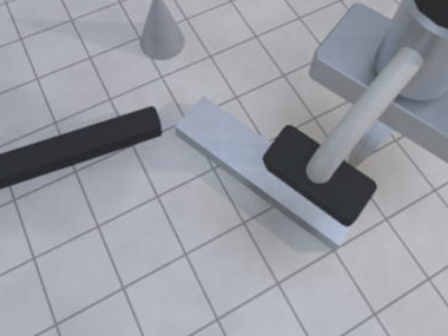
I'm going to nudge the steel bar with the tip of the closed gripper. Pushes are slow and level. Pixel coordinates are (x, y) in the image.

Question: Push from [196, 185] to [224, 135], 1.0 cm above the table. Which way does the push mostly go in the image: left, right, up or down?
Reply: up

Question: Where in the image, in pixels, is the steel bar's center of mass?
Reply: [264, 168]

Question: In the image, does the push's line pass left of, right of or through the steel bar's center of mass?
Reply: Left of it

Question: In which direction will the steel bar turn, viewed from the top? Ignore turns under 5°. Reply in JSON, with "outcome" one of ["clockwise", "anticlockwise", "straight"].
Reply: {"outcome": "clockwise"}
